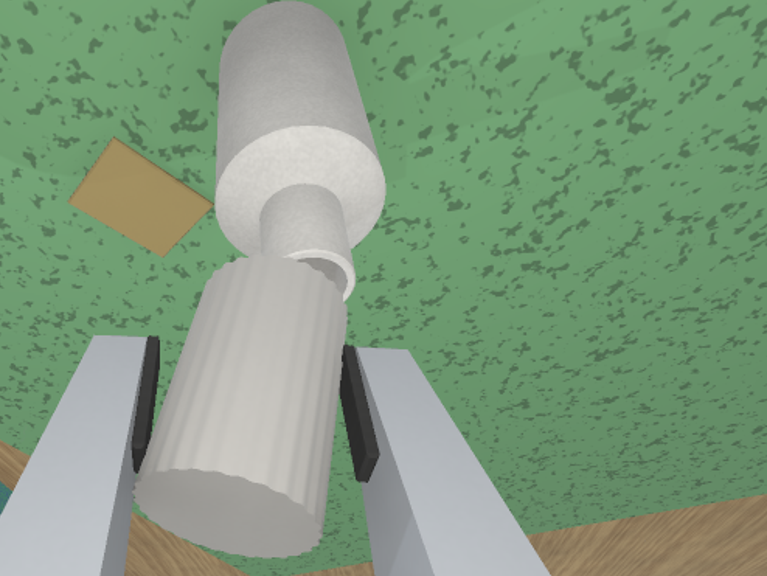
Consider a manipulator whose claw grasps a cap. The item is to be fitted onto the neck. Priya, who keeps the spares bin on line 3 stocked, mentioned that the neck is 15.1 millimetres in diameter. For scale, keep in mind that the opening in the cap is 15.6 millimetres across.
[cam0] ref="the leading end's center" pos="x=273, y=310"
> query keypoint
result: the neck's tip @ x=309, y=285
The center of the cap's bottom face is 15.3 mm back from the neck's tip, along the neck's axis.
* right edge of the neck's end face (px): x=356, y=280
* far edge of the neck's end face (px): x=310, y=316
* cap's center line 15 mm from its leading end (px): x=251, y=403
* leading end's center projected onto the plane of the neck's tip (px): x=268, y=235
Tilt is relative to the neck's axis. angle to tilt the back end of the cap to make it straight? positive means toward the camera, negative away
-3°
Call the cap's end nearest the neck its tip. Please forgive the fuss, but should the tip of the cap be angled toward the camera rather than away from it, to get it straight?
Yes
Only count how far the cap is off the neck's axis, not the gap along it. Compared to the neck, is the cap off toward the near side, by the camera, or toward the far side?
Toward the near side, 11.4 mm.
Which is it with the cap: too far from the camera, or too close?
Too close to the camera, 11.4 mm.
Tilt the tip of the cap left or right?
Left
